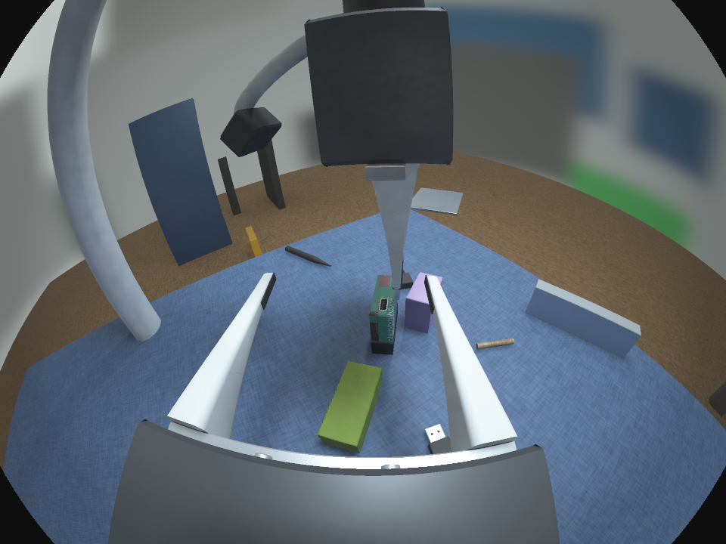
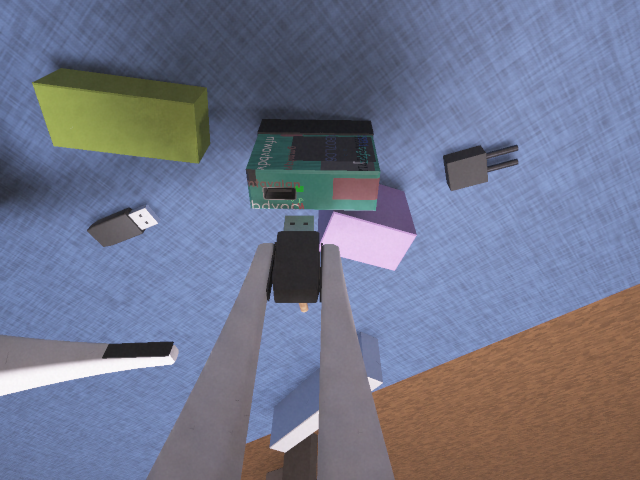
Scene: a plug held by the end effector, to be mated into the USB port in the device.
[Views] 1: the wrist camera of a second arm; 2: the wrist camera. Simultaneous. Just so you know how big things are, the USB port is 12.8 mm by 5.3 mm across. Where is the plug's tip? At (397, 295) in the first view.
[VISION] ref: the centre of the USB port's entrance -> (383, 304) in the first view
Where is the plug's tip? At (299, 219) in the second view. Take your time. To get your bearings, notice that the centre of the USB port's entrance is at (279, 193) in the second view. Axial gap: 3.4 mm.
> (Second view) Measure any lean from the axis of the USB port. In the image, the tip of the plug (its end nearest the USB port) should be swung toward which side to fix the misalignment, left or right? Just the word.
right
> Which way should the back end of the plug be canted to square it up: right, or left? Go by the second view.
It should be canted left.
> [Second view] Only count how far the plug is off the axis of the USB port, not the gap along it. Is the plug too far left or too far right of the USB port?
right
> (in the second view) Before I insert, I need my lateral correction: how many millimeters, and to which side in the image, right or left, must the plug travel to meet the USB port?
9.6 mm, left
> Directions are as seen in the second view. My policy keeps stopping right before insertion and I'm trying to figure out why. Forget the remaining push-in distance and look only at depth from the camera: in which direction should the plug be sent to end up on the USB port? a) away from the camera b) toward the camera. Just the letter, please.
b
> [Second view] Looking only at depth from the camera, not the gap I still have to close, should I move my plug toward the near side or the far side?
Toward the near side.
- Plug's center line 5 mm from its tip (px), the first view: (397, 290)
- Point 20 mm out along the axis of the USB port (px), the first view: (382, 285)
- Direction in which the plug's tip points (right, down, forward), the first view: [0.06, 0.82, 0.57]
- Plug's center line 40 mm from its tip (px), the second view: (295, 291)
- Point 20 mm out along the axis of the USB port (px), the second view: (273, 222)
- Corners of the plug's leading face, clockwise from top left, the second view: (284, 215), (314, 215), (314, 224), (285, 224)
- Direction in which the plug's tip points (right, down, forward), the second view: [-0.01, -0.64, 0.77]
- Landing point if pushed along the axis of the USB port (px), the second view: (300, 215)
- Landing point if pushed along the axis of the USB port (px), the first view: (397, 298)
